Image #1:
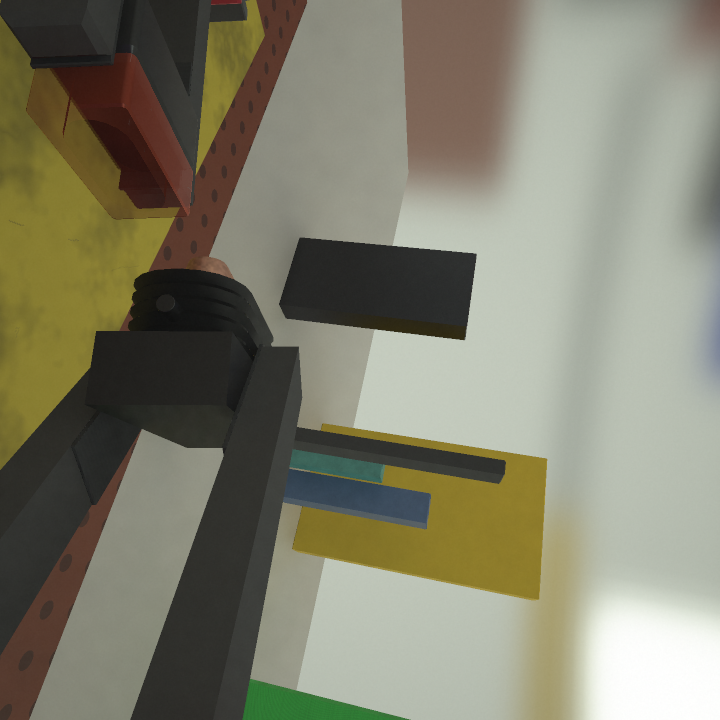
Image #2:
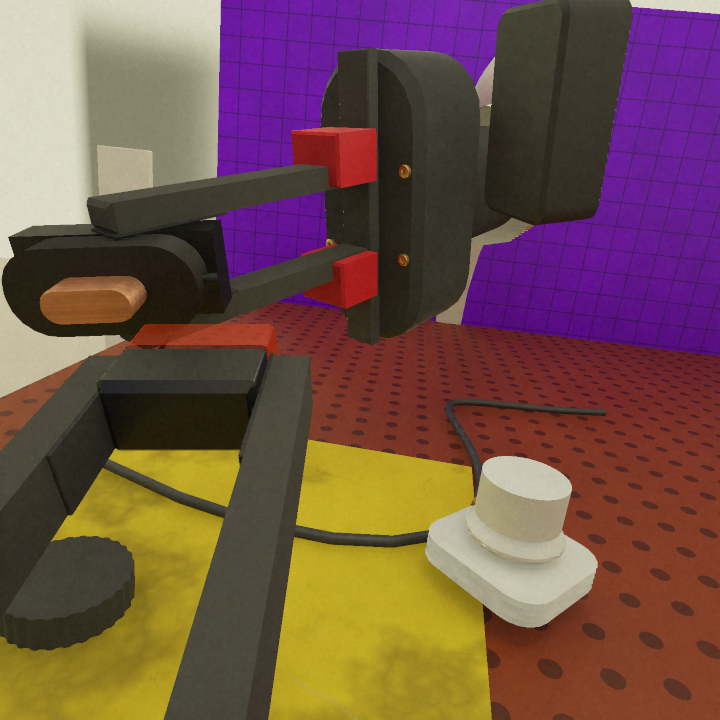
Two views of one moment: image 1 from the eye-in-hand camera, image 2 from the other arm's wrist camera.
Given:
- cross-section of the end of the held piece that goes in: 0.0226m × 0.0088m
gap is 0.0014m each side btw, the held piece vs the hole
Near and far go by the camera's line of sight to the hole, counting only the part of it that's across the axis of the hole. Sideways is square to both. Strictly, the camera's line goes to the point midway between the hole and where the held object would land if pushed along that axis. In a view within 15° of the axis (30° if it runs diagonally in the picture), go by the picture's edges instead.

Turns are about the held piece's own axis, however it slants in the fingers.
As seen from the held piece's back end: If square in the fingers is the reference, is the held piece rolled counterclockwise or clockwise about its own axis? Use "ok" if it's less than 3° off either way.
ok

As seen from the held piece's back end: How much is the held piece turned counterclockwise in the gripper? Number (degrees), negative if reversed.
0.0
